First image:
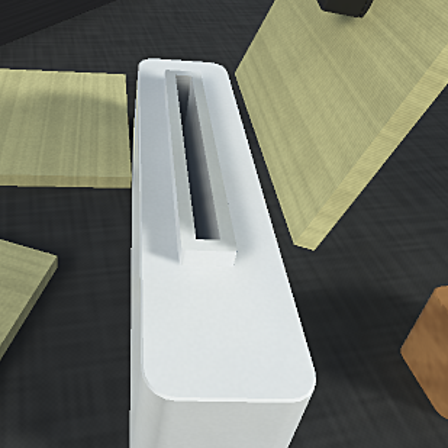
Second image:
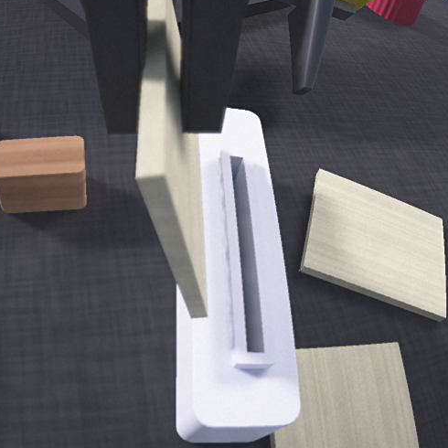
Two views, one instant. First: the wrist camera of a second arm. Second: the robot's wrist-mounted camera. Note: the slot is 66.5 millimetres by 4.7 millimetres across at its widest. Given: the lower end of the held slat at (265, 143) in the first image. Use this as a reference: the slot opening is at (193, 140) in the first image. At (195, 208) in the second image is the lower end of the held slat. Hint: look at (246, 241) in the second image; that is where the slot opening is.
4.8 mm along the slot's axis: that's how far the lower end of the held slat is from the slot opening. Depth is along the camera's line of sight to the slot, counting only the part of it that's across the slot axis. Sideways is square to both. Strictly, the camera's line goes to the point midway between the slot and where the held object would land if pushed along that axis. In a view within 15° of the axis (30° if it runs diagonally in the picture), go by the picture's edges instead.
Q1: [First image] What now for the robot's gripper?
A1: Swing the held slat's rear end 17 degrees left and 5 degrees closer to the camera, pivoting on its lower end. Shift the held slat 16.5 mm left and 2.7 mm farther from the camera. Then guide it straight in.
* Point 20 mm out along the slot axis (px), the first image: (204, 65)
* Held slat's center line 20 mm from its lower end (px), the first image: (312, 69)
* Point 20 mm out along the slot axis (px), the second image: (266, 198)
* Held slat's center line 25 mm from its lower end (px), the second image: (180, 146)
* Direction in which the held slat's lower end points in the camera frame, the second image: [0.20, 0.55, 0.82]
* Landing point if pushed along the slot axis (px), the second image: (192, 217)
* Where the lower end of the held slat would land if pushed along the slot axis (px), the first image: (261, 160)

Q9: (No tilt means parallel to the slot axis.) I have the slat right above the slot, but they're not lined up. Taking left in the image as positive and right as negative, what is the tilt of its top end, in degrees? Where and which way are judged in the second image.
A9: 16°

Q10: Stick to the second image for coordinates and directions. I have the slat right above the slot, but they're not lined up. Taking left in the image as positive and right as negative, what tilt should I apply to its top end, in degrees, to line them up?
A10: -16°
